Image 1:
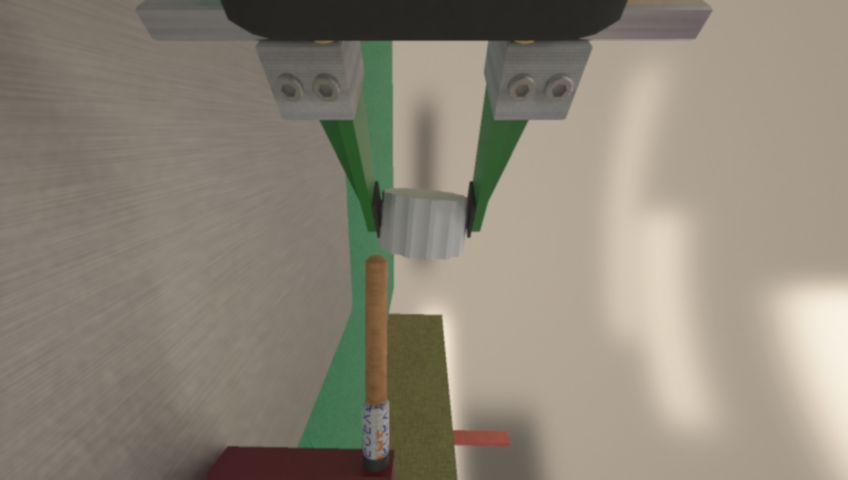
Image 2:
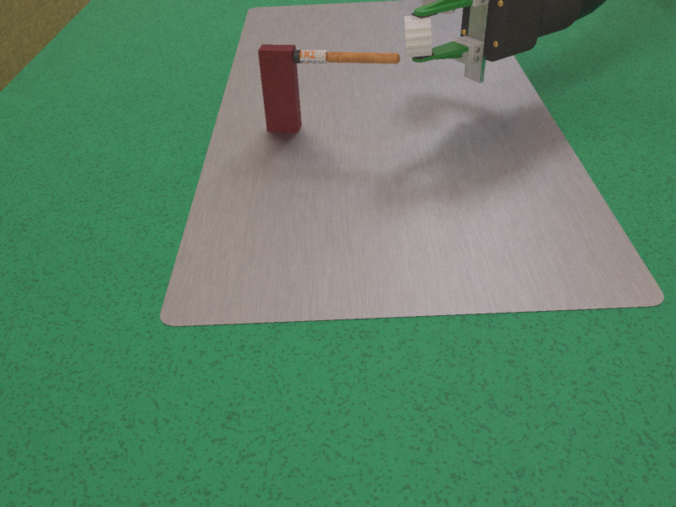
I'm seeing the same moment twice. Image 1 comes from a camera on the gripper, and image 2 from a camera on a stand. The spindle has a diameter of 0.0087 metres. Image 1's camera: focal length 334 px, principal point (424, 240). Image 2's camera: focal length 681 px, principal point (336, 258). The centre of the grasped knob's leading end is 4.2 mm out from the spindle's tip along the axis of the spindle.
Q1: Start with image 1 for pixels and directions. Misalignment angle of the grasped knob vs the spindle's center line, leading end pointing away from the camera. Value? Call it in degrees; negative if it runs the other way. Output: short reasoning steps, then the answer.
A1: If it were straight, the grasped knob would be seen about 80° from end-on
It's seen about 74° from end-on
Its rear end leans 80 - 74 = 6° towards the camera, so its leading end points away from the camera
=> 6

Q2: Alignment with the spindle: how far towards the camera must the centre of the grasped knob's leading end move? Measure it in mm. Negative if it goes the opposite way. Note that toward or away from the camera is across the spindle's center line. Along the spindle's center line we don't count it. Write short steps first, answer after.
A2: Image 1: leading end at (421, 246), spindle at (376, 256)
Image 2: leading end at (405, 37), spindle at (399, 58)
Let g be the gap along the axis, d the offset away from image 1's camera, and s the offset to the right in image 1
s ≈ 17.2 mm
In image 1 it looks 3.4 mm out along the axis: 0.98 g + 0.19 d - 0.01 s = 3.4
In image 2 it looks -16.8 mm across the axis (down is positive): 0.42 d - 0.91 s = -16.8
Solving: g = 4.2 mm, d = -2.7 mm
=> -2.7

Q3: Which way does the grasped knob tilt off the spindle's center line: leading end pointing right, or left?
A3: Left
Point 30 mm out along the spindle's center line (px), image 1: (376, 177)
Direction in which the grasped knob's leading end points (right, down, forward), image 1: [-0.09, 0.96, 0.25]
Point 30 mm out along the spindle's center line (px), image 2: (436, 59)
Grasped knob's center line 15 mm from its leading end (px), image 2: (423, 35)
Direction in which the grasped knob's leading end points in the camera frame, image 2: [-0.99, 0.06, 0.11]
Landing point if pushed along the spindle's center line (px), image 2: (400, 37)
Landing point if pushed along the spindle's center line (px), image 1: (420, 257)

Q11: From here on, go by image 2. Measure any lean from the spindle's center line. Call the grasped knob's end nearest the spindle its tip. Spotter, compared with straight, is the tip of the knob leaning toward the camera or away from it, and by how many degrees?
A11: Toward the camera, 4°

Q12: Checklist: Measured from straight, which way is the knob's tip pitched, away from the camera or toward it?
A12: The tip is pitched 4° toward the camera.
